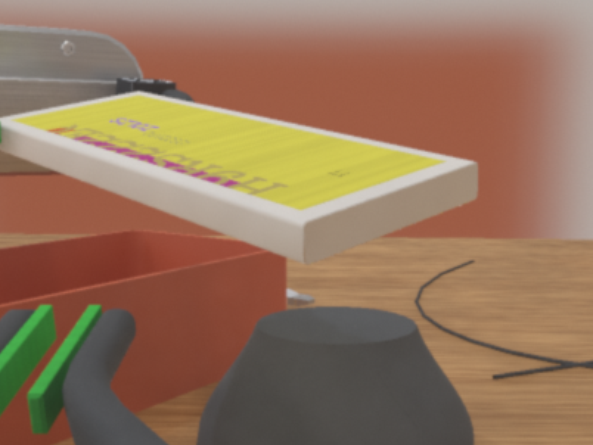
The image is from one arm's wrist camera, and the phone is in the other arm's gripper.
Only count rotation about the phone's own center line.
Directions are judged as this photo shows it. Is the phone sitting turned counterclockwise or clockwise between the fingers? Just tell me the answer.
Counterclockwise
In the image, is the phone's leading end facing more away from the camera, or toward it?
Toward
